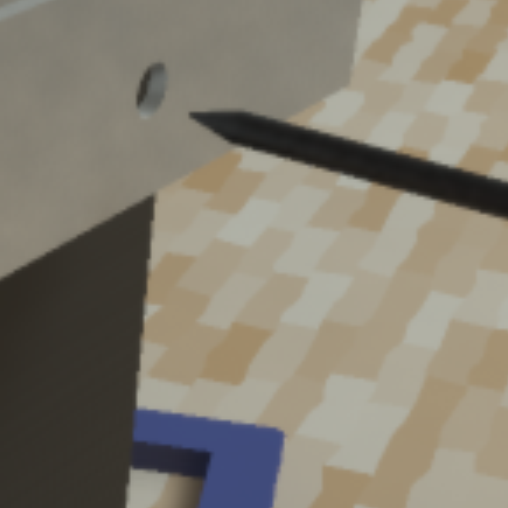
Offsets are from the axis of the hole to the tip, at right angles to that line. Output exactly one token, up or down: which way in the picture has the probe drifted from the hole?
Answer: down

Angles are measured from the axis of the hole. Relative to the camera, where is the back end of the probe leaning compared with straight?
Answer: Away from the camera
